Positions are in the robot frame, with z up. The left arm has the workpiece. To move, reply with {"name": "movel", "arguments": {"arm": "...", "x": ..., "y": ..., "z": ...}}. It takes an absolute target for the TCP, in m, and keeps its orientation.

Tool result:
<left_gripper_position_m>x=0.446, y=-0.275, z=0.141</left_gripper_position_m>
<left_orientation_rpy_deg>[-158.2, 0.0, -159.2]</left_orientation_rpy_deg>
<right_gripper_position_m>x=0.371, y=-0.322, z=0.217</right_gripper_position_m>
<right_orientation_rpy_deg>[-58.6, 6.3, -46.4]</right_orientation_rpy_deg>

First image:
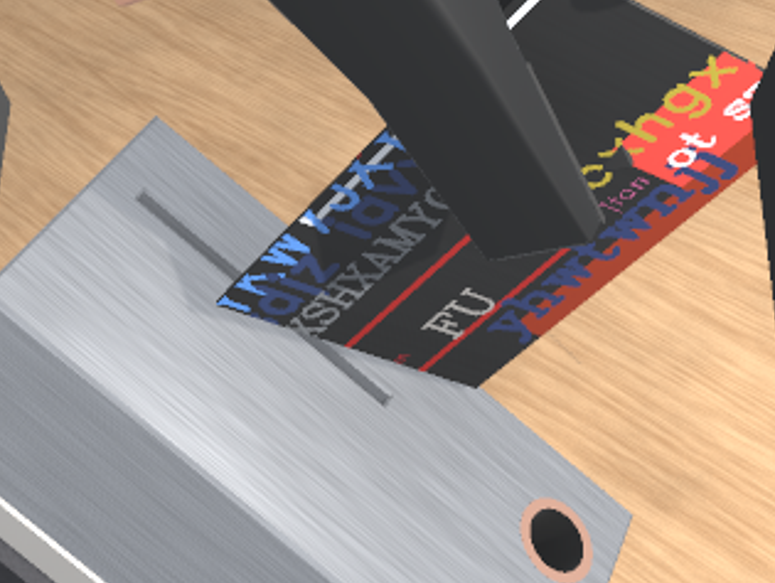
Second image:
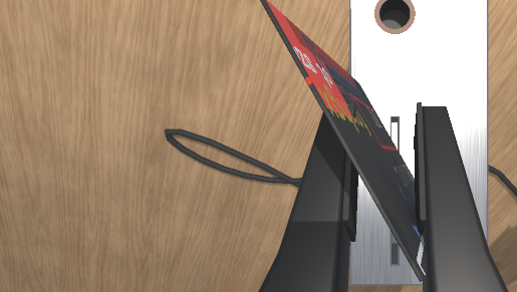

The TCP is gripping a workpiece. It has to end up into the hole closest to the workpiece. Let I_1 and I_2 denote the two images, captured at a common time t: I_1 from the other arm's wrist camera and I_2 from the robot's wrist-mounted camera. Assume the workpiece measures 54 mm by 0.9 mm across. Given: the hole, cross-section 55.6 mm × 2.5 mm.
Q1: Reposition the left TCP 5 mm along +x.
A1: {"name": "movel", "arguments": {"arm": "left", "x": 0.451, "y": -0.275, "z": 0.141}}
